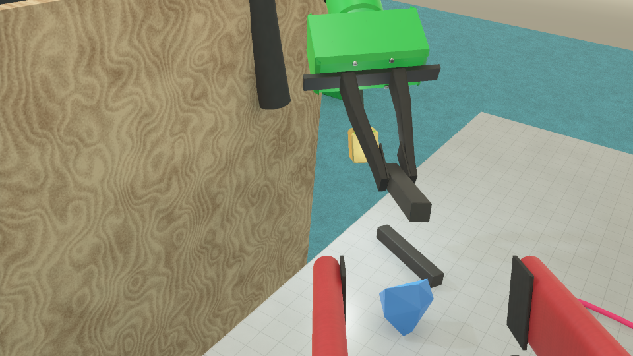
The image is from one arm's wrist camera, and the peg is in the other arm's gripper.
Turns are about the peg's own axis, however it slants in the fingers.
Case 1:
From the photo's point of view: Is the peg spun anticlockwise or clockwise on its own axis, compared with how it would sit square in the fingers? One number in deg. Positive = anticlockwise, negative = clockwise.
-8
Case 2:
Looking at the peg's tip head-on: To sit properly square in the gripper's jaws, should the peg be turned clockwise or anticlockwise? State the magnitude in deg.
8° anticlockwise
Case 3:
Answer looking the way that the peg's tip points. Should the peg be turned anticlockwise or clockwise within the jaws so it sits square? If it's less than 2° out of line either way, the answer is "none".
clockwise
